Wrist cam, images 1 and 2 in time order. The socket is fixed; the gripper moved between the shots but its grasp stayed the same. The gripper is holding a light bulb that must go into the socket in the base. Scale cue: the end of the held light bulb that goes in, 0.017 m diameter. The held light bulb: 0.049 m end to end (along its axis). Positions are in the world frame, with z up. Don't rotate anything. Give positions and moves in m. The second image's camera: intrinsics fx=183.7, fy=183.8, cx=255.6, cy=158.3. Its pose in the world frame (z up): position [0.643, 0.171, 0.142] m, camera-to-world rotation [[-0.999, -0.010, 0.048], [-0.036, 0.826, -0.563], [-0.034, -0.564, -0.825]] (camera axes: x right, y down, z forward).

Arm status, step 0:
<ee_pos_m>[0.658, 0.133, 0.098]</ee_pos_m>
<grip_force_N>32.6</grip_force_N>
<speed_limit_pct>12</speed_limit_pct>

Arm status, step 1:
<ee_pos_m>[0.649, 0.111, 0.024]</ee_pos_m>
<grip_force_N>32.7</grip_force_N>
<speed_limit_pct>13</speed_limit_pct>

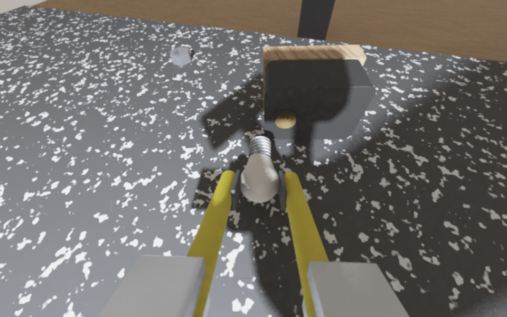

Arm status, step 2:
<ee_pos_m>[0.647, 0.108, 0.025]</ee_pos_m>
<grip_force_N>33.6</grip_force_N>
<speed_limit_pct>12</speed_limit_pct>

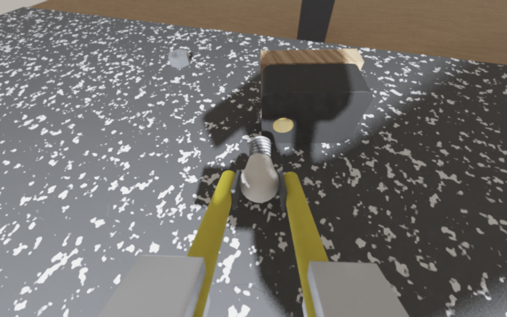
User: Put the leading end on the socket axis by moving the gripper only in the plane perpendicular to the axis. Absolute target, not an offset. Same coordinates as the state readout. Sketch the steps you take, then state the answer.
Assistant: Now at [0.647, 0.108, 0.025]
Move by [-0.019, 0.000, -0.001]
x: 0.647 - 0.019 = 0.628
y: 0.108 + 0.000 = 0.108
z: 0.025 - 0.001 = 0.024
Answer: [0.628, 0.108, 0.024]

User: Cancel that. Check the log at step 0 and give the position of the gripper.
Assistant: [0.658, 0.133, 0.098]

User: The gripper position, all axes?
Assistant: [0.647, 0.108, 0.025]
